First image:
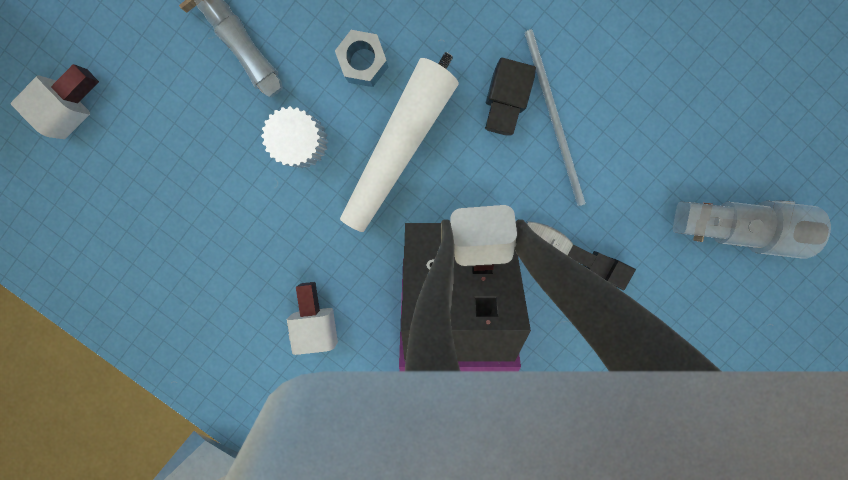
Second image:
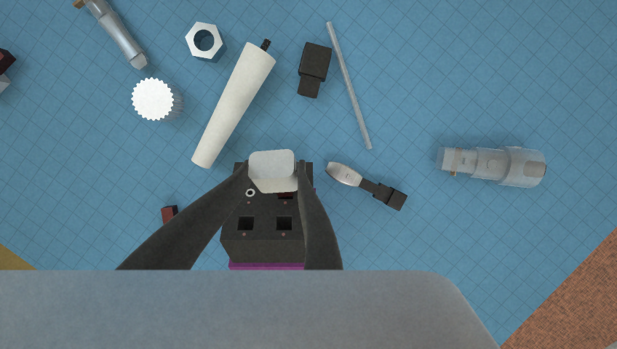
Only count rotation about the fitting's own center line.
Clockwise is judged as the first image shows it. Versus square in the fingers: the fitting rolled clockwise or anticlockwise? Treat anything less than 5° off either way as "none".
none
